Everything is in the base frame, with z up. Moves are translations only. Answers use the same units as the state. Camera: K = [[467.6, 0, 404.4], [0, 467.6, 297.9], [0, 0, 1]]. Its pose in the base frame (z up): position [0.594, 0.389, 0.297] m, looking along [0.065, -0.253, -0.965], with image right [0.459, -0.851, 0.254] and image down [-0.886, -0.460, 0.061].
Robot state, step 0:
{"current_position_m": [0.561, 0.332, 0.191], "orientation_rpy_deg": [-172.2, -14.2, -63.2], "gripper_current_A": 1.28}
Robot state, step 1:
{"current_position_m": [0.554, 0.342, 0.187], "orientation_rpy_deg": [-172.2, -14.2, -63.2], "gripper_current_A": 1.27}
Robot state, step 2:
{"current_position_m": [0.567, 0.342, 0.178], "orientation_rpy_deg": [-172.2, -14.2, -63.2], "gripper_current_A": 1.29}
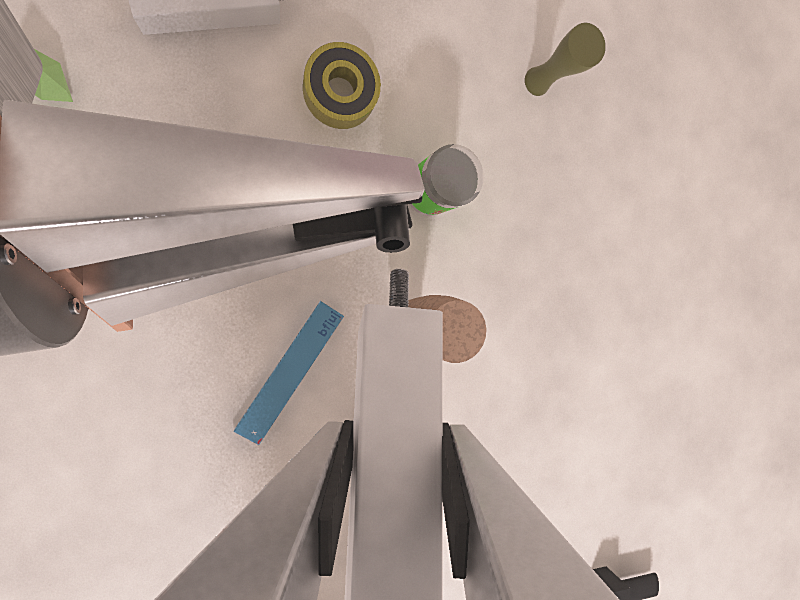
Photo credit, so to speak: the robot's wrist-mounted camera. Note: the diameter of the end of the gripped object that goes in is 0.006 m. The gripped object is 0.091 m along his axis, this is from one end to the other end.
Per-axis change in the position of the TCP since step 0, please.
[0.006, 0.010, -0.013]
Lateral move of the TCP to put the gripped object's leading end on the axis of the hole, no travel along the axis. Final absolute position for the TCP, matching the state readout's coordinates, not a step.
[0.566, 0.343, 0.178]
